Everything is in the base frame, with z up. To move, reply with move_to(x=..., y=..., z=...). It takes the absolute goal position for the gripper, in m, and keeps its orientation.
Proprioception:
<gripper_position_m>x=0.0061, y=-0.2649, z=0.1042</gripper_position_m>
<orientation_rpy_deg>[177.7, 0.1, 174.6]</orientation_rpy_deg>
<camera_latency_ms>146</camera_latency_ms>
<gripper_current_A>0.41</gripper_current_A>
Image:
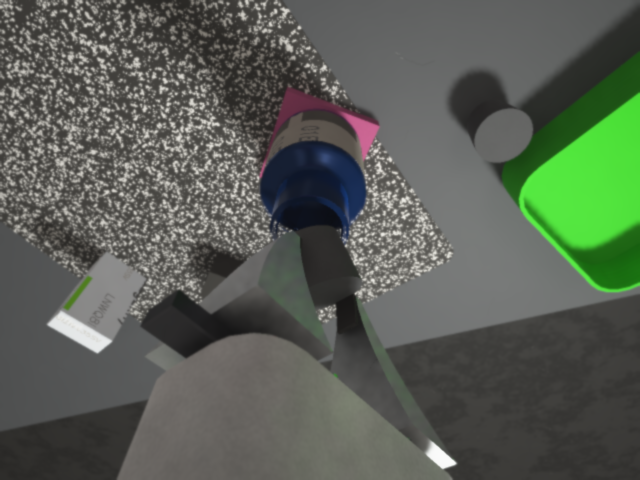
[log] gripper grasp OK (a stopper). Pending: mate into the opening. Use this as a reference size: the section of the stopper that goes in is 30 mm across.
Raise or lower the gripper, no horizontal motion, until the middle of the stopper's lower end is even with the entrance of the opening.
move_to(x=0.0061, y=-0.2649, z=0.0931)
